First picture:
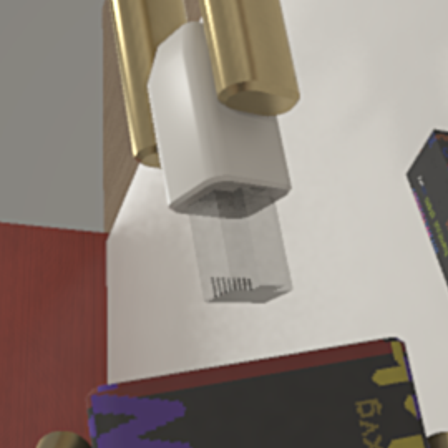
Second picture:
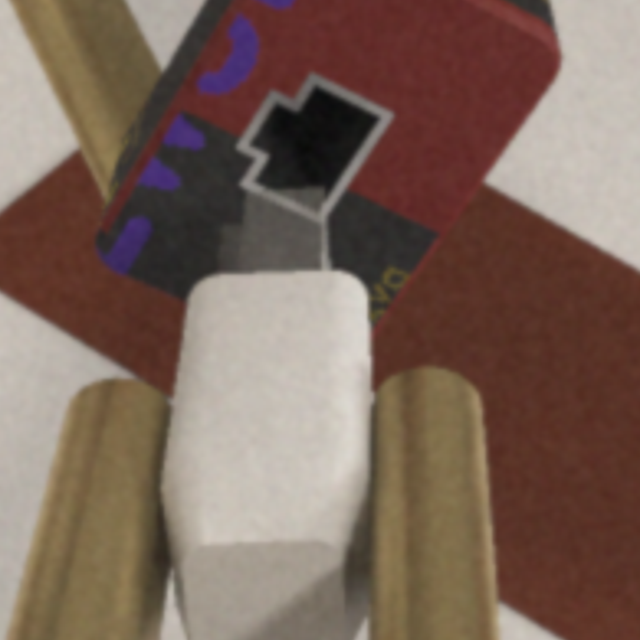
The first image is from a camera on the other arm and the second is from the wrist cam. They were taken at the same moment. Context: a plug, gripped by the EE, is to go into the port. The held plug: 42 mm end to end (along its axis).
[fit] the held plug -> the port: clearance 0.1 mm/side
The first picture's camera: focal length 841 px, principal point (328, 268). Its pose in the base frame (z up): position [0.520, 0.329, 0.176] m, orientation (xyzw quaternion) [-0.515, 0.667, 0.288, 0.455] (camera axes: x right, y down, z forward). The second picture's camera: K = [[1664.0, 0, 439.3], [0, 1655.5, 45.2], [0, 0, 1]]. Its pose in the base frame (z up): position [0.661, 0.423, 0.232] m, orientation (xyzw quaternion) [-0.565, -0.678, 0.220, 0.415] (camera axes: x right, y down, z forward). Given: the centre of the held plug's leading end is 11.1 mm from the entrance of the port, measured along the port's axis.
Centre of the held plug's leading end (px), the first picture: (249, 296)
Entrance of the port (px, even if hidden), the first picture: (238, 376)
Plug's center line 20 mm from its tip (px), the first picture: (225, 170)
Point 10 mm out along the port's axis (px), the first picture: (226, 308)
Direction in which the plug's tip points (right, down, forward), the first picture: [0.20, 0.95, -0.25]
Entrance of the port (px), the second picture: (316, 149)
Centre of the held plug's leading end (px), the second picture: (289, 244)
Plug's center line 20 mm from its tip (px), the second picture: (280, 393)
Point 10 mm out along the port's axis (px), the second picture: (312, 208)
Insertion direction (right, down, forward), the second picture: [-0.03, -0.45, 0.89]
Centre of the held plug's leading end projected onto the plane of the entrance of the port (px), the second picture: (295, 177)
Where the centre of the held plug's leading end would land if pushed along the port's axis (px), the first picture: (263, 371)
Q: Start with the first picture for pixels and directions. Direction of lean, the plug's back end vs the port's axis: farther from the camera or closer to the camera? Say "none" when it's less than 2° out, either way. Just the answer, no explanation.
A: none
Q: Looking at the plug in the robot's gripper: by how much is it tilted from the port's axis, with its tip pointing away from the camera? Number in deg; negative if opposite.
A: -1
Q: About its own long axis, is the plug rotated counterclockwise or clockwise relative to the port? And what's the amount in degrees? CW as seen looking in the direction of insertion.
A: 32° counterclockwise
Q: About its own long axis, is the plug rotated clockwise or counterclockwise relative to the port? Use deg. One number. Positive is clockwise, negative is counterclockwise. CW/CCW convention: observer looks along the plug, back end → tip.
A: -32
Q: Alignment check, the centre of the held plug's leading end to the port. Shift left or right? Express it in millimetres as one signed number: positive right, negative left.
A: -3.6
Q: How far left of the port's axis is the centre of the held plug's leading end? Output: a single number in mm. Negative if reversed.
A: -3.6
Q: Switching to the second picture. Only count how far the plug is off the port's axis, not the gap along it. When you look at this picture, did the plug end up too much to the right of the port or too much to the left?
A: left
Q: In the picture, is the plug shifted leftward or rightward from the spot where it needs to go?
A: It's shifted leftward.
